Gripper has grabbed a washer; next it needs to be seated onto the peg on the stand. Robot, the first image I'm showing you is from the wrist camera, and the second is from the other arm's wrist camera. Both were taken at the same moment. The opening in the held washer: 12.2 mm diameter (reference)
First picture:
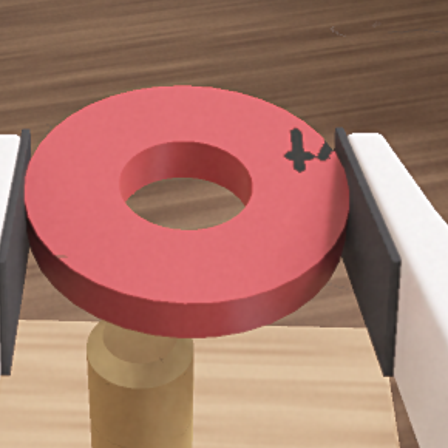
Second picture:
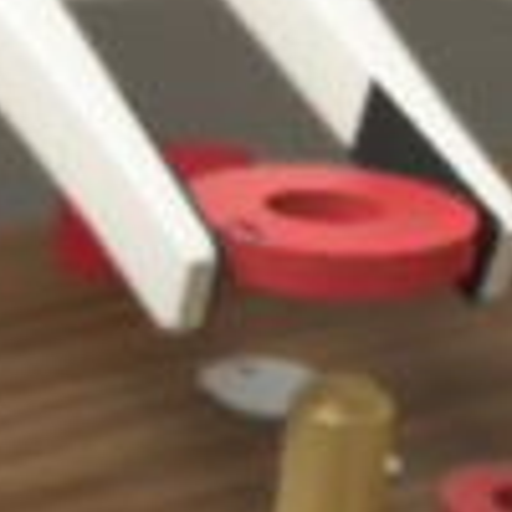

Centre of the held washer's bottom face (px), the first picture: (184, 220)
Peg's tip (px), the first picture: (139, 335)
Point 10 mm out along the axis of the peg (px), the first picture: (138, 262)
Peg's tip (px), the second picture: (343, 387)
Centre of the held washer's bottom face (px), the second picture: (320, 249)
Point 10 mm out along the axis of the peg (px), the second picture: (354, 299)
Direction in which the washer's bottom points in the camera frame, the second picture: [-0.02, 0.94, 0.34]
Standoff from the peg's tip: 15.6 mm
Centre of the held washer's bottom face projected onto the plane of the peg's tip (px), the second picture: (304, 390)
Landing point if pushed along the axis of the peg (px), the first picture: (183, 337)
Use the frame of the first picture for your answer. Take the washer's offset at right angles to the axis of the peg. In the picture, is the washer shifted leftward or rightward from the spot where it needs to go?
It's shifted rightward.
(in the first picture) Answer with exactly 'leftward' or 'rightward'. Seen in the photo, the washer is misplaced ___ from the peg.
rightward
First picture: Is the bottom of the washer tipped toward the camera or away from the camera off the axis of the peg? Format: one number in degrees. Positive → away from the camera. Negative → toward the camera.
+1
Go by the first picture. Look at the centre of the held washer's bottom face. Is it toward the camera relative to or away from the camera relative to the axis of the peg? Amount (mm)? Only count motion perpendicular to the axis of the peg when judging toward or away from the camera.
Toward, 0.3 mm
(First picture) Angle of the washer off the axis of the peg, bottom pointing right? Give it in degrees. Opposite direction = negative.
-1
